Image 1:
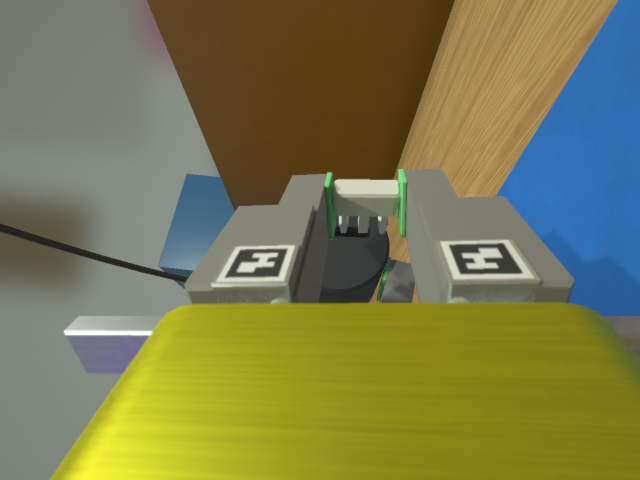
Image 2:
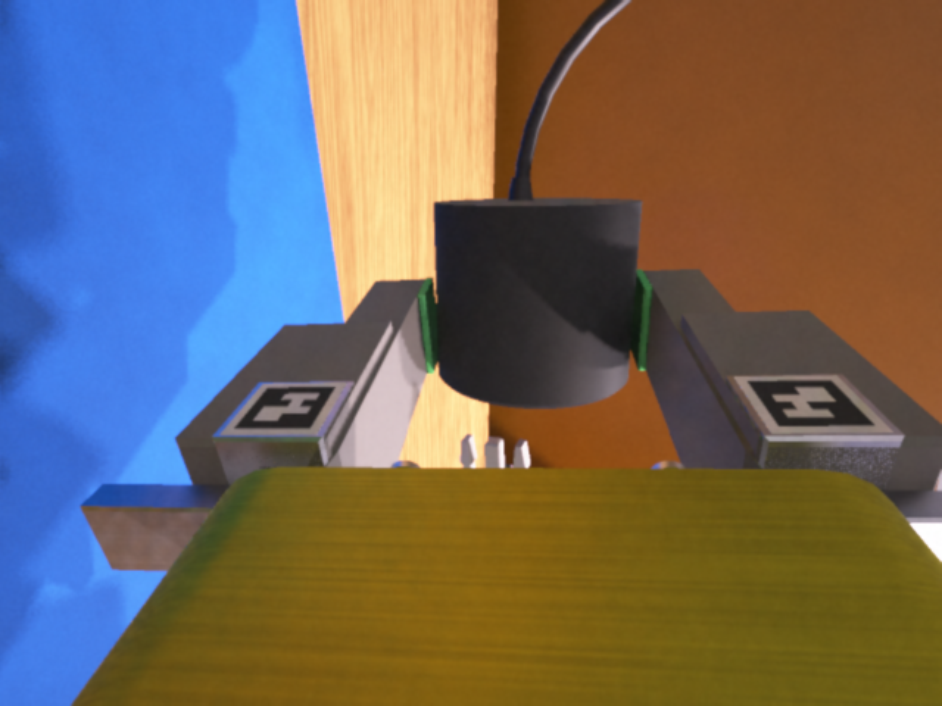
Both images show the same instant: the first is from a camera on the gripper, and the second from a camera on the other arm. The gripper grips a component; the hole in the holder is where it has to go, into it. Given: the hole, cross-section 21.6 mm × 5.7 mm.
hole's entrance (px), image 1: (348, 231)
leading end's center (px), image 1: (362, 228)
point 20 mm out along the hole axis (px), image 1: (352, 211)
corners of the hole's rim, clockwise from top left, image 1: (327, 226), (369, 227), (370, 237), (327, 236)
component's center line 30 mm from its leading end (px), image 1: (366, 189)
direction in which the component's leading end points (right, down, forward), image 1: [0.05, 0.46, 0.89]
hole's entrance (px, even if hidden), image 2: (517, 365)
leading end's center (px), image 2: (493, 440)
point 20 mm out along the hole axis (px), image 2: (516, 426)
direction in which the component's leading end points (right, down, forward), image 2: [-0.07, -0.96, -0.28]
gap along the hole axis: 21.0 mm
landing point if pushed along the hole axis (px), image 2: (493, 374)
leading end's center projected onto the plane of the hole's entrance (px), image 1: (357, 248)

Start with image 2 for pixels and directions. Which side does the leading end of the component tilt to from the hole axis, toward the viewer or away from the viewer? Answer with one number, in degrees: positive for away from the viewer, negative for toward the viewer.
1

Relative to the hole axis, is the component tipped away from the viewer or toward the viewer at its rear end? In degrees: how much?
toward, 1°

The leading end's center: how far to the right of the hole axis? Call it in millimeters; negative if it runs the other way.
-7.1

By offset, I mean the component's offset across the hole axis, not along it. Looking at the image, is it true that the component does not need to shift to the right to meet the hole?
No

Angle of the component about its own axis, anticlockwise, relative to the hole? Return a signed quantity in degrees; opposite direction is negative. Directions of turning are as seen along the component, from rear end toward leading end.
0

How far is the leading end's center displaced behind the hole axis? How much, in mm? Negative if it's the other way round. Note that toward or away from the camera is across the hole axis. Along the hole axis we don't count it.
-7.6

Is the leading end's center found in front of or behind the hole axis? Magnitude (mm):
in front, 7.6 mm

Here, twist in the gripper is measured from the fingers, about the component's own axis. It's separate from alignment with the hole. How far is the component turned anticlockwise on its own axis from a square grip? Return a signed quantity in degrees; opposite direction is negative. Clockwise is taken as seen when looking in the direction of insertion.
0

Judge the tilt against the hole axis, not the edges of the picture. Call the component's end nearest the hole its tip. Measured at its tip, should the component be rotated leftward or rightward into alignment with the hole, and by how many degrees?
Rightward, 3°
